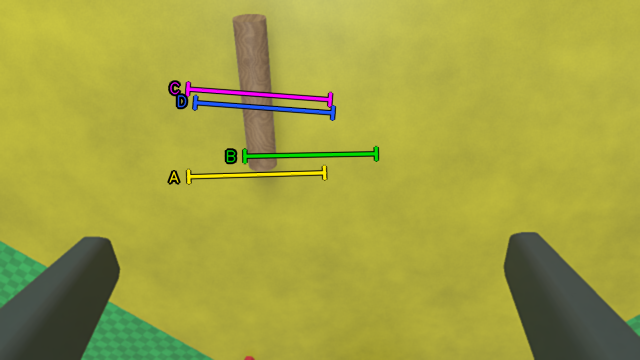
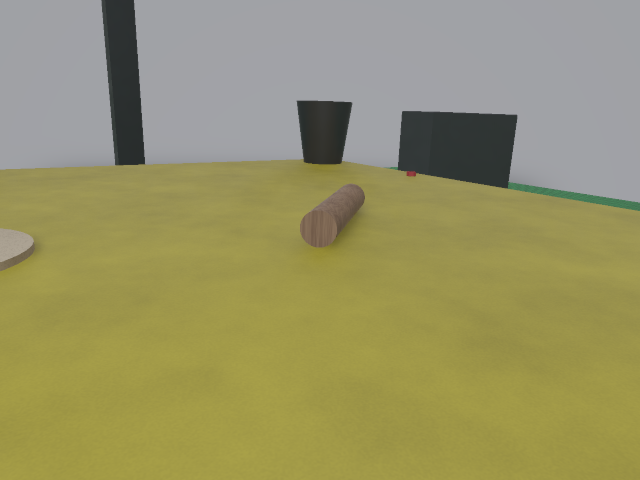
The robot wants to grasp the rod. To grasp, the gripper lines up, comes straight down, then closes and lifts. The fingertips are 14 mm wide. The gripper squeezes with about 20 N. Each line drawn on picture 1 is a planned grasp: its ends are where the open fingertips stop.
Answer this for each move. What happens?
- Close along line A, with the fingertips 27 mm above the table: The fingers miss it, and close on air.
